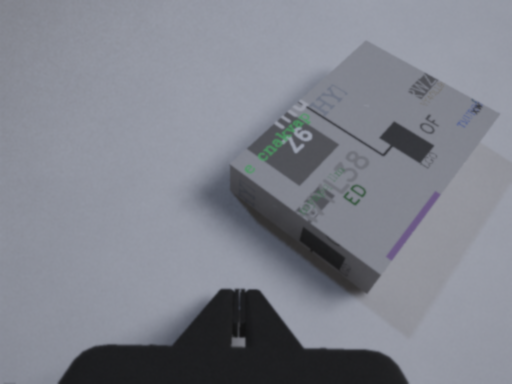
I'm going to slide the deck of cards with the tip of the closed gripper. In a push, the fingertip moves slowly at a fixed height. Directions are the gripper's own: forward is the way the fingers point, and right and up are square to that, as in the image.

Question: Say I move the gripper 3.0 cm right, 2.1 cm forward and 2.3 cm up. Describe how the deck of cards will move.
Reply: It slides along with almost no turn.
